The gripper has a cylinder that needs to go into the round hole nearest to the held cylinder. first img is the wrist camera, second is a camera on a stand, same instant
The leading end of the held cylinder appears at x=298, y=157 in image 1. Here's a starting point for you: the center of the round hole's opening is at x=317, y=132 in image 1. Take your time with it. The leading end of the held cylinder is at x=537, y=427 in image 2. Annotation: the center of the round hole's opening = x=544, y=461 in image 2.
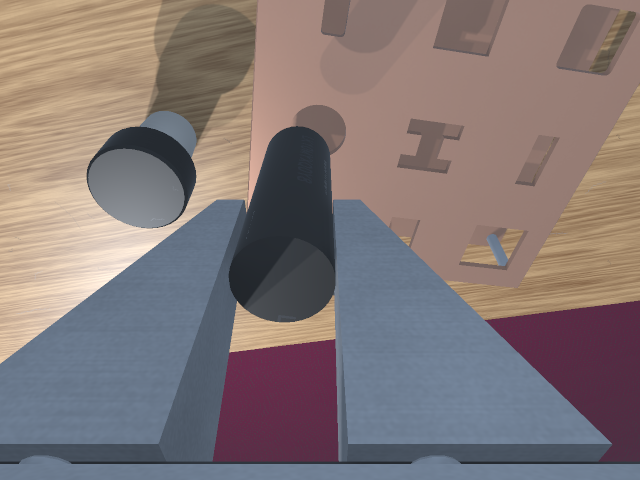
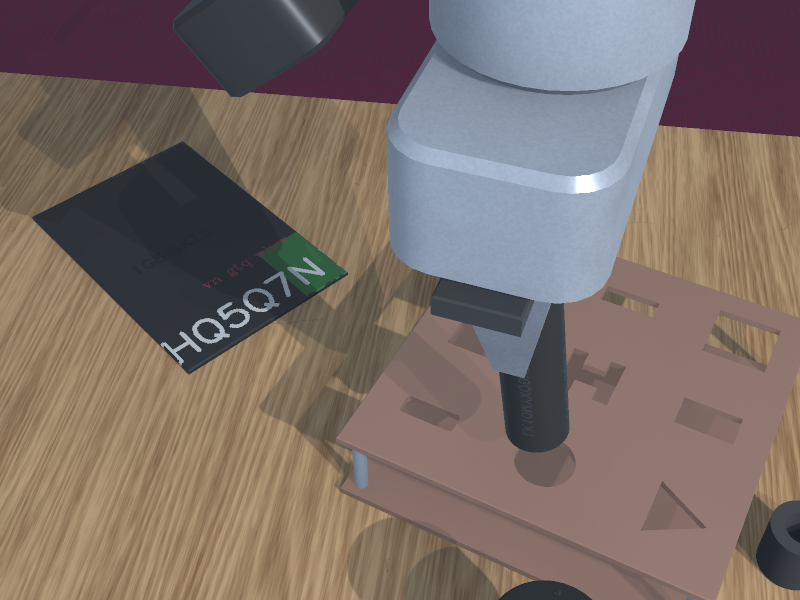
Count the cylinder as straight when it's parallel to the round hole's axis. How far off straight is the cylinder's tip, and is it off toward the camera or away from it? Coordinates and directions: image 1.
8°, away from the camera
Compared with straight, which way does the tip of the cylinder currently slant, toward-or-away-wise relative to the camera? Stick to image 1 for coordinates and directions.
Away from the camera
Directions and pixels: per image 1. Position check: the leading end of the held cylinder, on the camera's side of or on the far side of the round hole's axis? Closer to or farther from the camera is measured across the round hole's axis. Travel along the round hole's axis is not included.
Camera's side
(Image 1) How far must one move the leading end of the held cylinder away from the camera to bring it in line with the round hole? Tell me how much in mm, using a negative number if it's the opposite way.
2.7
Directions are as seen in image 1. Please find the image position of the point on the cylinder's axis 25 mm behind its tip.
x=293, y=192
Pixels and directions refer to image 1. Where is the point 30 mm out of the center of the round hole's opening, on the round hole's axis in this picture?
x=317, y=175
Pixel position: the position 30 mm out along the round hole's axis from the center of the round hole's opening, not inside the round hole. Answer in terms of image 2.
x=553, y=404
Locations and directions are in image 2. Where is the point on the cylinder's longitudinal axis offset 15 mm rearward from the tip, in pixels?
x=534, y=395
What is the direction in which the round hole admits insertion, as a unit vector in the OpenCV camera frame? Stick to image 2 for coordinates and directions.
[0.01, 0.69, 0.72]
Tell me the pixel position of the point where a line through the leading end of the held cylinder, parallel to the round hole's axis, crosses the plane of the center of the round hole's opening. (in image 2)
x=531, y=472
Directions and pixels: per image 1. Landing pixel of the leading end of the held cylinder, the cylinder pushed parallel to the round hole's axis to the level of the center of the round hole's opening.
x=300, y=124
